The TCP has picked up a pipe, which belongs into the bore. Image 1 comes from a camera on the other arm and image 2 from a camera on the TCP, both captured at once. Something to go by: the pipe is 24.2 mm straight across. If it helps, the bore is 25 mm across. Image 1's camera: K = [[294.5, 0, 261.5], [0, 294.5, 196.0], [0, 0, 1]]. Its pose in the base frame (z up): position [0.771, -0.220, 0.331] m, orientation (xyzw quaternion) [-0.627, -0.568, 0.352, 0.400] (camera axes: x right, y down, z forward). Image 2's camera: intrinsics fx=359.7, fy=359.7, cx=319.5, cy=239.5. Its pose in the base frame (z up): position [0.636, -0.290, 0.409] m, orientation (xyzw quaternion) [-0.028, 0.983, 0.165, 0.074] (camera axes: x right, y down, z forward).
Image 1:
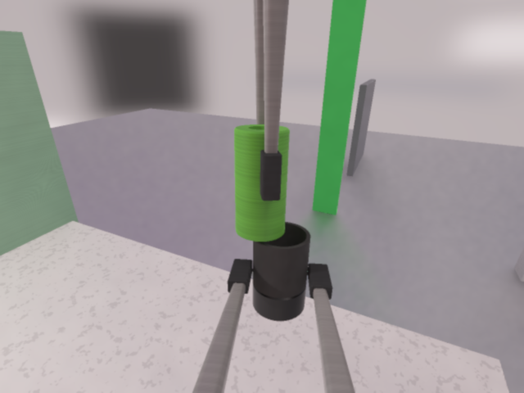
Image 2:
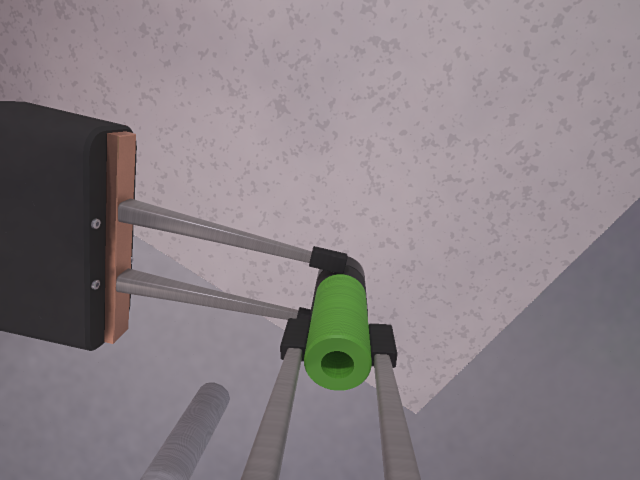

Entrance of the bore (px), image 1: (281, 233)
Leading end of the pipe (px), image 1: (260, 229)
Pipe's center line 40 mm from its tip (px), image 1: (261, 149)
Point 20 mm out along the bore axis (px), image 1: (283, 196)
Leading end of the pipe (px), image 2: (340, 297)
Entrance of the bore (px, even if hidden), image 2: (339, 313)
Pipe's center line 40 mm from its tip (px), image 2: (338, 348)
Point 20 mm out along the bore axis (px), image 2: (337, 337)
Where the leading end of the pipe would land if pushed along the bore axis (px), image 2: (340, 294)
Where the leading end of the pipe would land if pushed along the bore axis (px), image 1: (260, 234)

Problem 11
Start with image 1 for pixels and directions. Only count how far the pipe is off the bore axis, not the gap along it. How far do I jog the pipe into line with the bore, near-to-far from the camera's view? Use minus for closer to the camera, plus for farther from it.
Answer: +1.3 mm

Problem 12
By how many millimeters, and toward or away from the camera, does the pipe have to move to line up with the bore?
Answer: 1.3 mm away from the camera.

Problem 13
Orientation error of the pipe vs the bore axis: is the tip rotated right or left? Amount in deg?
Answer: 0°

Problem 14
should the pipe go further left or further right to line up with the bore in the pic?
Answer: further right

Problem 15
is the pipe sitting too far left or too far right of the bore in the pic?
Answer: too far left
